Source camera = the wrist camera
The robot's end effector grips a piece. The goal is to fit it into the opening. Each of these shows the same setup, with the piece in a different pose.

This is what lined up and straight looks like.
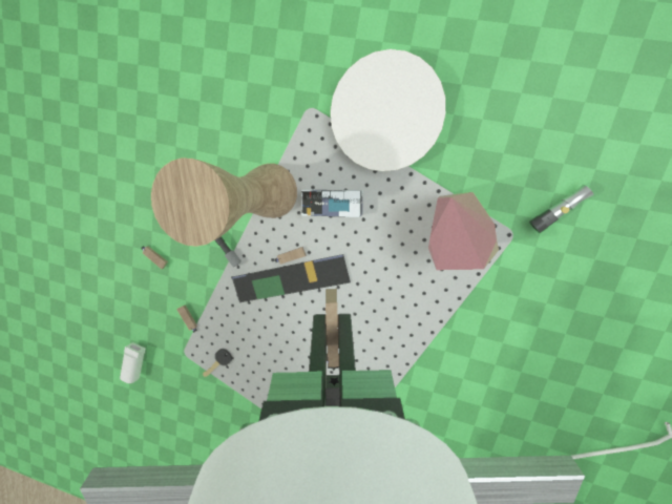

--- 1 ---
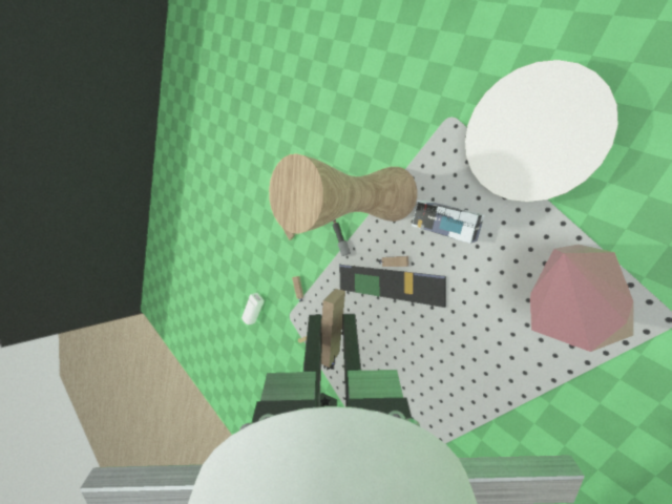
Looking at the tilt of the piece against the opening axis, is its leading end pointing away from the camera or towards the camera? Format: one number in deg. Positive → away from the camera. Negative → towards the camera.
-2

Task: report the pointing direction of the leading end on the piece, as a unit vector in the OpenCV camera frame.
[-0.06, 0.91, 0.41]

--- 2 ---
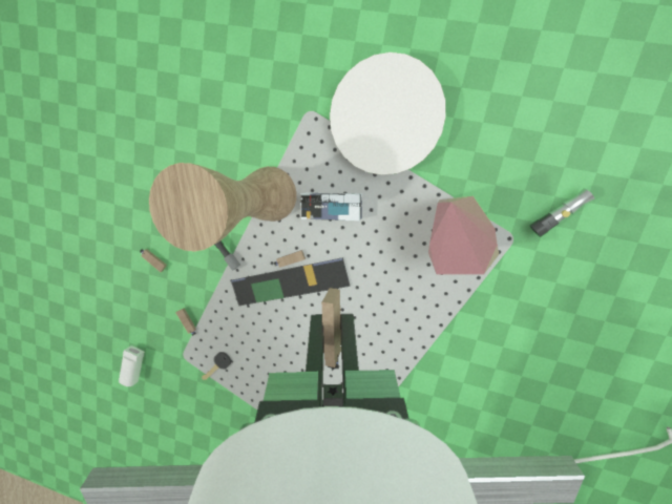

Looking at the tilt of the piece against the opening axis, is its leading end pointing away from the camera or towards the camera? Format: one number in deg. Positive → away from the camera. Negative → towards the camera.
0

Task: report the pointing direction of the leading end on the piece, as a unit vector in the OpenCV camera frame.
[0.02, 0.91, 0.41]

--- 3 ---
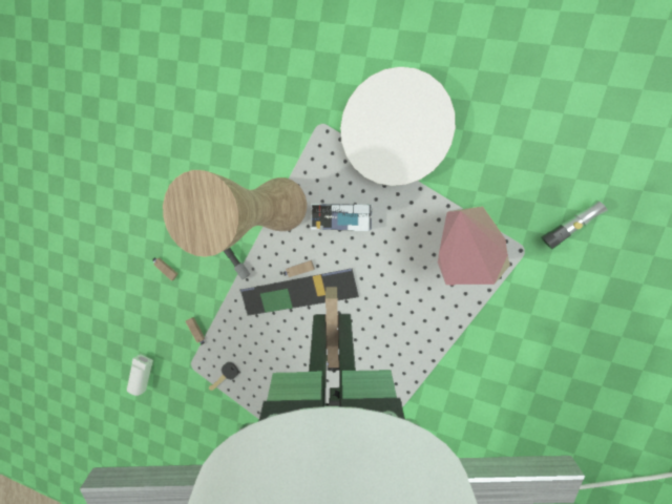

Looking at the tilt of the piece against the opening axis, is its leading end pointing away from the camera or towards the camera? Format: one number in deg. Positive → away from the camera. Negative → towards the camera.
-3

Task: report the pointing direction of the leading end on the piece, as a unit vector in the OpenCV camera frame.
[0.02, 0.95, 0.31]

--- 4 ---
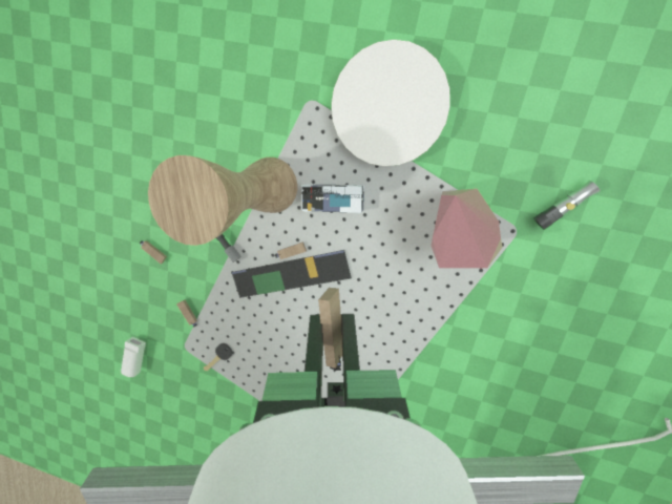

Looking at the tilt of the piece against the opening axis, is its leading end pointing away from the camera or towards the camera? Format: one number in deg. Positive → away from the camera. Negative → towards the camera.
-6

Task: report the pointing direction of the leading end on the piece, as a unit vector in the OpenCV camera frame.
[0.08, 0.94, 0.34]

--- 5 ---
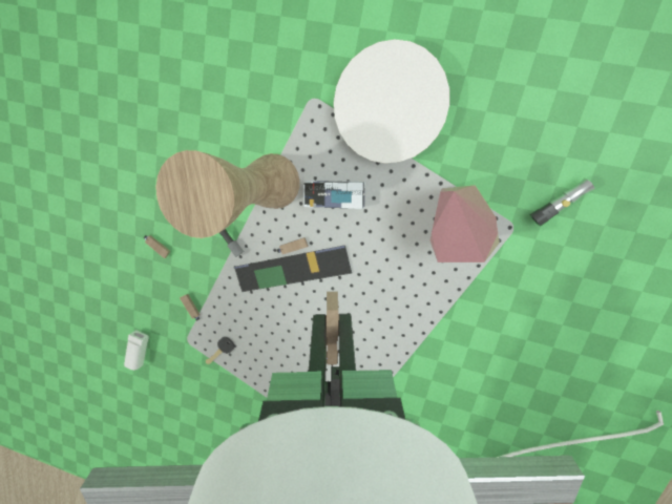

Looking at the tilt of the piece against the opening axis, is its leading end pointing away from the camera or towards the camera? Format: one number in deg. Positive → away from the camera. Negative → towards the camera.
7

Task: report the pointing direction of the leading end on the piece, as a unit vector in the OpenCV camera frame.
[-0.01, 0.84, 0.55]

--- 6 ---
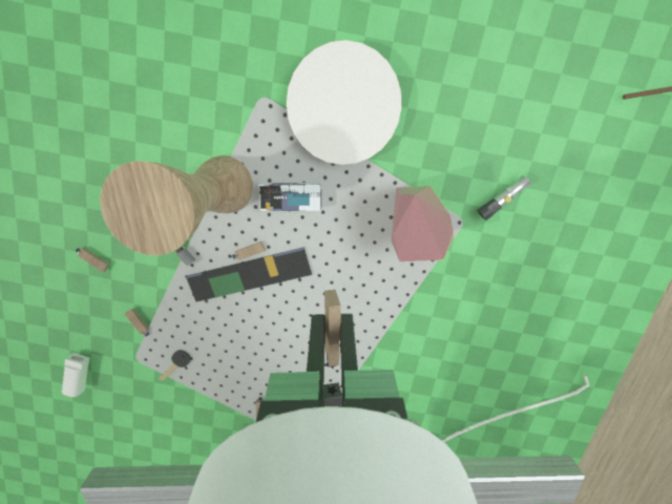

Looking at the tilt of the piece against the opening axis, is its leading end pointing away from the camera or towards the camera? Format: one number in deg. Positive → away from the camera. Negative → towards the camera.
0

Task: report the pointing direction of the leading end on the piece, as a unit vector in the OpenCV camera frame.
[-0.01, 0.88, 0.47]

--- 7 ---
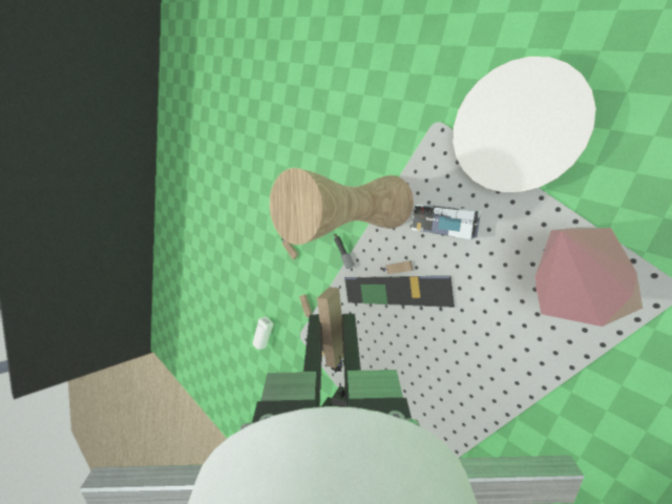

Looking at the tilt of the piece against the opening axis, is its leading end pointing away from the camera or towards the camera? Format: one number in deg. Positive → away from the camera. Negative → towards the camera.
-5

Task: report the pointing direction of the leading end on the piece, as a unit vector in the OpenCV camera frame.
[0.10, 0.95, 0.29]
